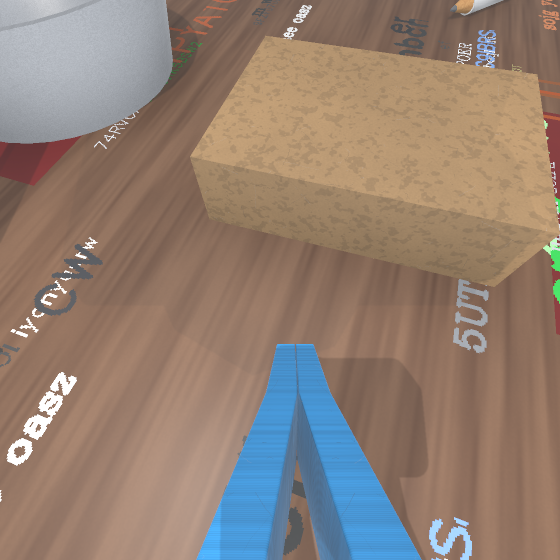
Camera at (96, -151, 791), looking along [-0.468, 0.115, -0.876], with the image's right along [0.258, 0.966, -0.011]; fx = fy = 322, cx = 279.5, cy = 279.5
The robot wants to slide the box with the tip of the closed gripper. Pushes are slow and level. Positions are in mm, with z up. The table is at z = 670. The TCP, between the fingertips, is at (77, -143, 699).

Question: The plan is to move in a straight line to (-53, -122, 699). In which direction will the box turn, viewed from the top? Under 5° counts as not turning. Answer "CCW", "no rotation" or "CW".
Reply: CW

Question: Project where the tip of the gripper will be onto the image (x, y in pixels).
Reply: (261, 96)

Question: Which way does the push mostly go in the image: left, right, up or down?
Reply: up

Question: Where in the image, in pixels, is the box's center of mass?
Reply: (368, 148)

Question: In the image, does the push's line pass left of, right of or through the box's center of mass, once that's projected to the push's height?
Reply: Left of it

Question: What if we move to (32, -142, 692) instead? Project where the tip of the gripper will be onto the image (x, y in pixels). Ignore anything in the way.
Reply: (261, 257)

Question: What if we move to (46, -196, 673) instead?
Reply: (134, 344)
